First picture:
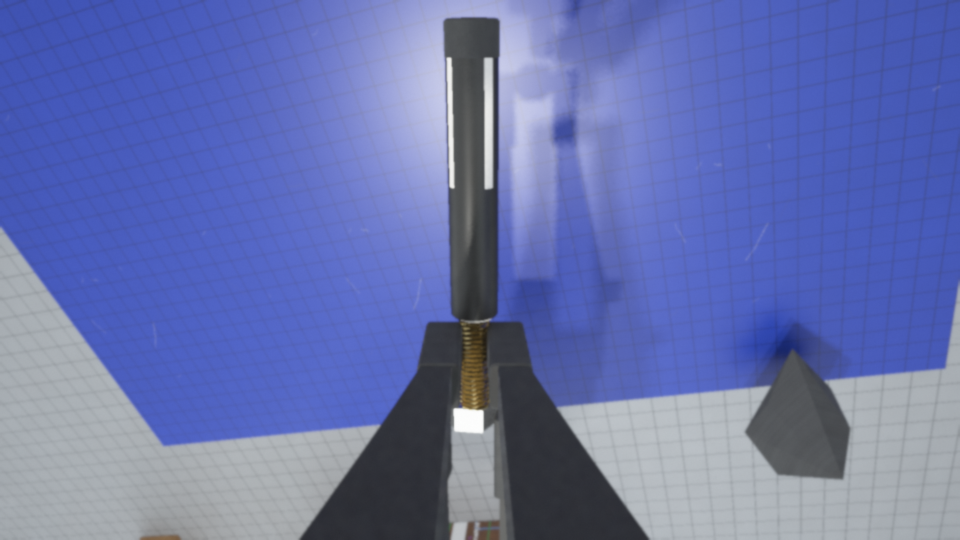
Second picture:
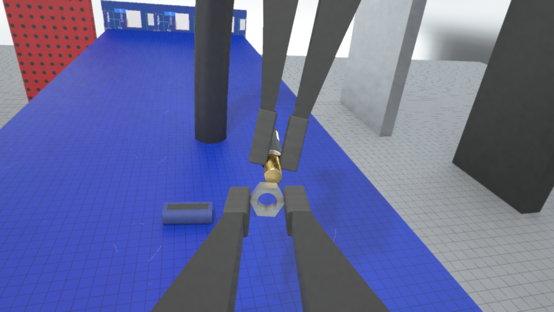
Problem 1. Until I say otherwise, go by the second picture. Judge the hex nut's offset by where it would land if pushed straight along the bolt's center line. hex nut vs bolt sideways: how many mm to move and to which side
3.7 mm, right
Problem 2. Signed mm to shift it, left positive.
-3.7 mm
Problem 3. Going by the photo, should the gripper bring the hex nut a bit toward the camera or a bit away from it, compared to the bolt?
A bit toward the camera, 9.6 mm.
